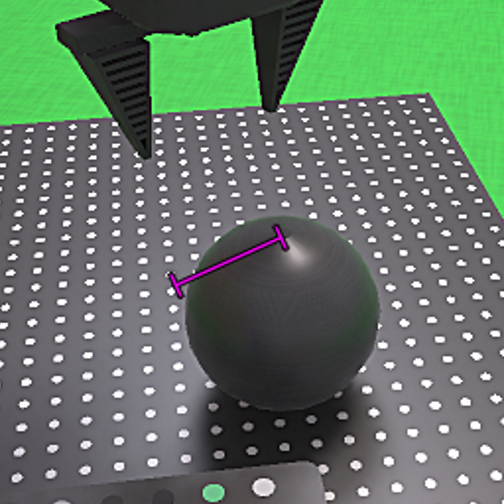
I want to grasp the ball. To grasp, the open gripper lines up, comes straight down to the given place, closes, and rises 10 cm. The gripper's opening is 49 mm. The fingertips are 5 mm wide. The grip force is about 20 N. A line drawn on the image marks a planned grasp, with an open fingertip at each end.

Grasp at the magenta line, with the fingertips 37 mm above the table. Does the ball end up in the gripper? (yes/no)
no
